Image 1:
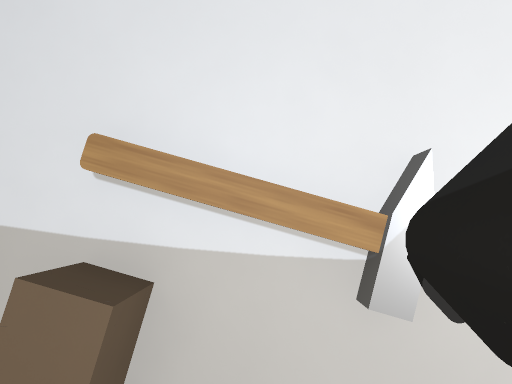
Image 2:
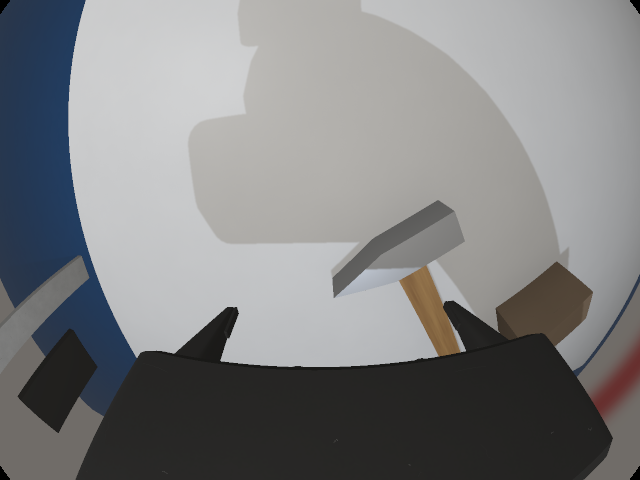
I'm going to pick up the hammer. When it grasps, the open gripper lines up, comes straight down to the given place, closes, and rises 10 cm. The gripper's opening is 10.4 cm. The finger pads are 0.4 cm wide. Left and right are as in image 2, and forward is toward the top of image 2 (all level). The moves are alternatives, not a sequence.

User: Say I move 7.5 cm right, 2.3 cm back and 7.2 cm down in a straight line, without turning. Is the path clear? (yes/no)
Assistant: no

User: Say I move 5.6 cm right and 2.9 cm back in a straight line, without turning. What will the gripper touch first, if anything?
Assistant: Nothing

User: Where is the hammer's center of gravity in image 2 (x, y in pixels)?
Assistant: (410, 260)

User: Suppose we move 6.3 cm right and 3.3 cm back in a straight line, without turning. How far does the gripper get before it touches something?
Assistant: All the way

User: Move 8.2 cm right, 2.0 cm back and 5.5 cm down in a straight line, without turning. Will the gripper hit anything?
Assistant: Yes

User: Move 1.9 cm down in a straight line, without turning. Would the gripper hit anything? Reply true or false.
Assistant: false
